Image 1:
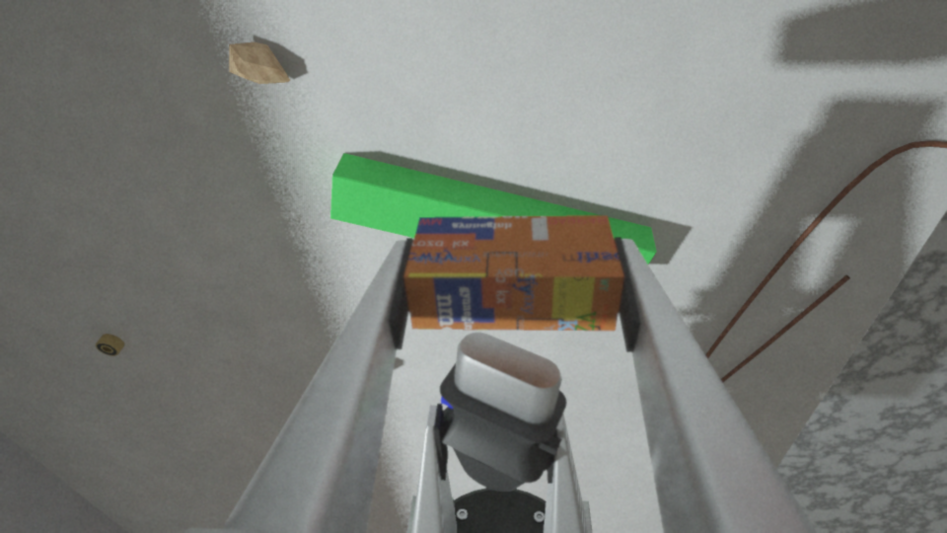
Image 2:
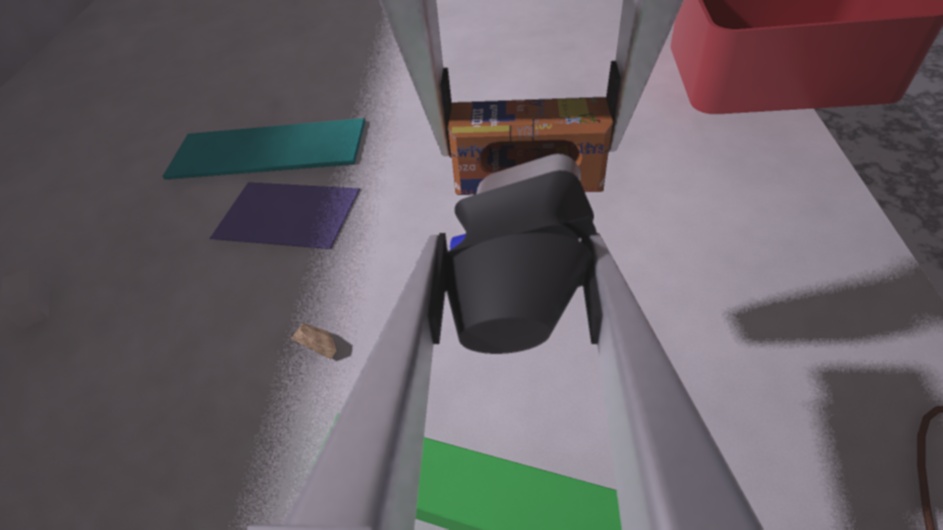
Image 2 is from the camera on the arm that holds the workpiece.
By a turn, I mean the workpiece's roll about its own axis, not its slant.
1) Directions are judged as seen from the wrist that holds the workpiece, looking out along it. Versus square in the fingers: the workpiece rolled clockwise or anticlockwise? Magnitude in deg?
23° anticlockwise
